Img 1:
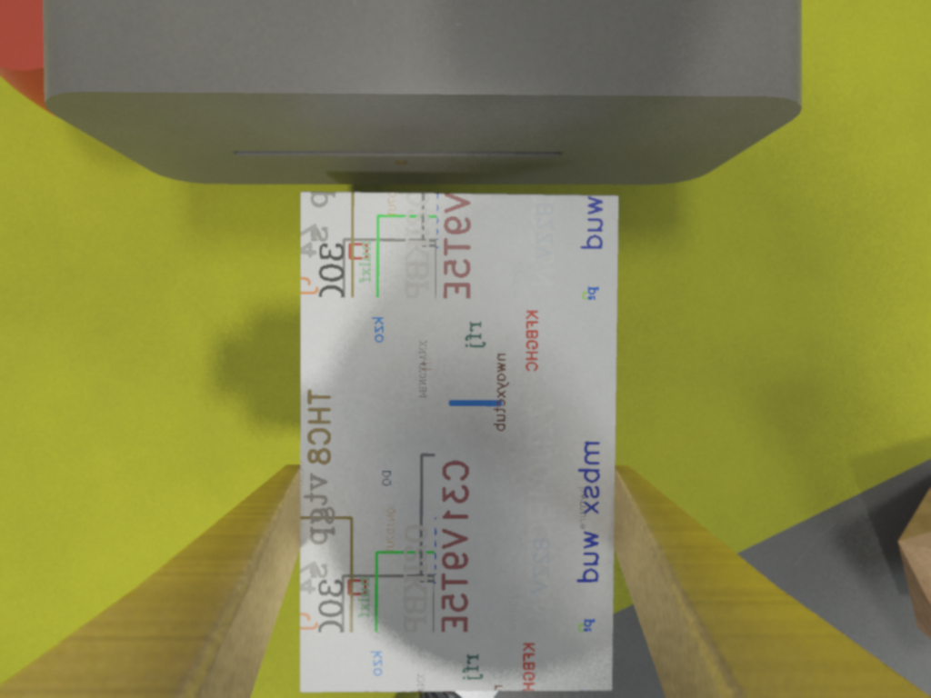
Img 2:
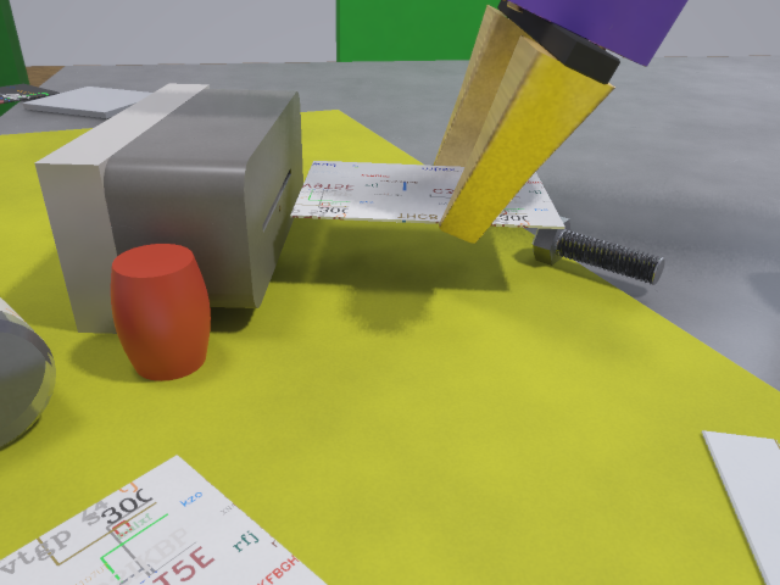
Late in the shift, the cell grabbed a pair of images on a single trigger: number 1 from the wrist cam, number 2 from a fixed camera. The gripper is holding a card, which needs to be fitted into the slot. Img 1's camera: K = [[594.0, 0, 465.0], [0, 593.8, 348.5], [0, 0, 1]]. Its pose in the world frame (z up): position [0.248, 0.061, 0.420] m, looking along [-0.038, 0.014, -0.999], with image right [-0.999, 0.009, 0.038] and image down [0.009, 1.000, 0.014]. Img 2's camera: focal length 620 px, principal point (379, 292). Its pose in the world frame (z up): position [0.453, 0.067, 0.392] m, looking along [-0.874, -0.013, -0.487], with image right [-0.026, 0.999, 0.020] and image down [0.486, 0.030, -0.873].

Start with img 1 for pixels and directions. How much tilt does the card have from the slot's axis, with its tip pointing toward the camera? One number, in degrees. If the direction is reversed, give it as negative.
1
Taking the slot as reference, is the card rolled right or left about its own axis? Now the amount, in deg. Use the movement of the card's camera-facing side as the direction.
left, 1 degree
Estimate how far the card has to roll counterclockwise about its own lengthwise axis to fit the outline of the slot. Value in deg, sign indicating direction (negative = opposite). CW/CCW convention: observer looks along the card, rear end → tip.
-1
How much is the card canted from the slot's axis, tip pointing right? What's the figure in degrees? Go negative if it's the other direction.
1
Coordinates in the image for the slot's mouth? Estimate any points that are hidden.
(399, 153)
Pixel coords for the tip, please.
(460, 194)
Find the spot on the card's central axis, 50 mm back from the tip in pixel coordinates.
(458, 484)
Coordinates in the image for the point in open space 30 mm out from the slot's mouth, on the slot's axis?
(401, 329)
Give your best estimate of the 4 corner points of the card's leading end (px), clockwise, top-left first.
(309, 191), (610, 195), (608, 196), (310, 192)
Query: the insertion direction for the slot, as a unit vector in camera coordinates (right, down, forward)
[-0.01, -1.00, -0.01]
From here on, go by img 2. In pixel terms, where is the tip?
(303, 186)
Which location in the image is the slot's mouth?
(278, 196)
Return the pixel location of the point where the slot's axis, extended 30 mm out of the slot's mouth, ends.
(367, 199)
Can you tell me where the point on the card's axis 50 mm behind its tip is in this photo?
(445, 192)
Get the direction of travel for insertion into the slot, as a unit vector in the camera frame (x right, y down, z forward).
[-1.00, -0.03, 0.01]
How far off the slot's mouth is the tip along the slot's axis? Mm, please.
6.9 mm
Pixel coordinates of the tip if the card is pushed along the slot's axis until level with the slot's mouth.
(283, 185)
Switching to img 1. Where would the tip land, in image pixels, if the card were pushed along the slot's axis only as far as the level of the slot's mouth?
(460, 153)
